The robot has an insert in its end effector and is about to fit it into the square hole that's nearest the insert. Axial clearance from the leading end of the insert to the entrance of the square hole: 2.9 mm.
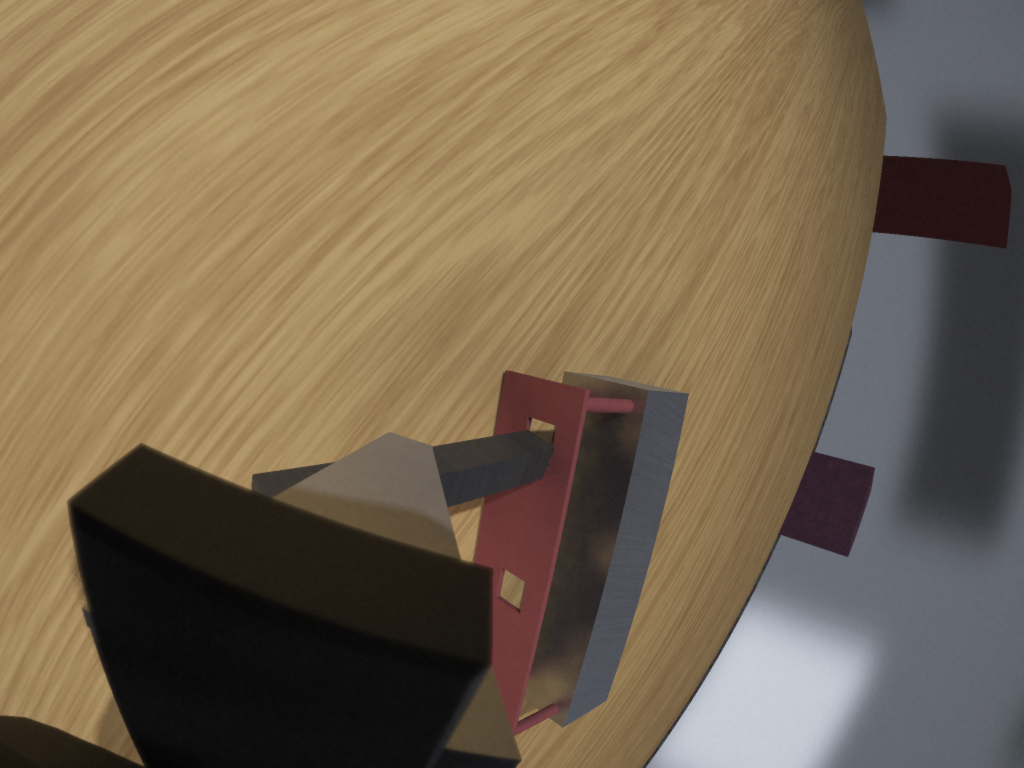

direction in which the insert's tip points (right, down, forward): [0.65, -0.04, 0.76]
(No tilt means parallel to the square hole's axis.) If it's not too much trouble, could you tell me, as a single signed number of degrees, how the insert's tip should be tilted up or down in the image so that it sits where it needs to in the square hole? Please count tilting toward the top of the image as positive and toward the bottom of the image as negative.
-6°
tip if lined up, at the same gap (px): (531, 440)
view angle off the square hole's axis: 44°
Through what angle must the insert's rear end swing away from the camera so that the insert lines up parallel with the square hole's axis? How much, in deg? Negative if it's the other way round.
5
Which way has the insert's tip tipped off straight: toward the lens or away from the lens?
Away from the lens, by 5°.
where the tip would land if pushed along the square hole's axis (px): (542, 453)
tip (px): (535, 454)
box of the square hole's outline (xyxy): [521, 416, 556, 465]
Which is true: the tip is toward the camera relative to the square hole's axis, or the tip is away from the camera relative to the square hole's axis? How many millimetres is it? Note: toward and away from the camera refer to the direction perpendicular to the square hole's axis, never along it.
toward, 1.4 mm
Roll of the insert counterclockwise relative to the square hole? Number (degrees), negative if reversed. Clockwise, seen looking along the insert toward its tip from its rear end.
-16
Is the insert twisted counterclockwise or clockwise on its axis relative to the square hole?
clockwise
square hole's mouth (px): (538, 440)
